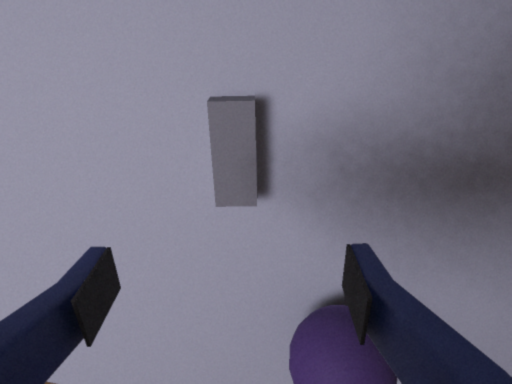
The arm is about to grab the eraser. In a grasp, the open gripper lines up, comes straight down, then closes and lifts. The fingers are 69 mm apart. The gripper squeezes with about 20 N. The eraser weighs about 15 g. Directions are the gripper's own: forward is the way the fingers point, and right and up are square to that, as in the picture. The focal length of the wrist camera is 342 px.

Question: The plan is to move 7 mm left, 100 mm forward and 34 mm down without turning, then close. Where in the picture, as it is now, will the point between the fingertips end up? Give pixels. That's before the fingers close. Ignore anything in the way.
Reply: (234, 205)

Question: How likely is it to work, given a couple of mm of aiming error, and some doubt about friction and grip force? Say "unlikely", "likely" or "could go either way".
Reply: likely

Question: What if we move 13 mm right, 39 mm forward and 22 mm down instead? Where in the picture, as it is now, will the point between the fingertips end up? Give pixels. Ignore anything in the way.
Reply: (268, 248)

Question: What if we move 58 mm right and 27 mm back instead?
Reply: (474, 339)
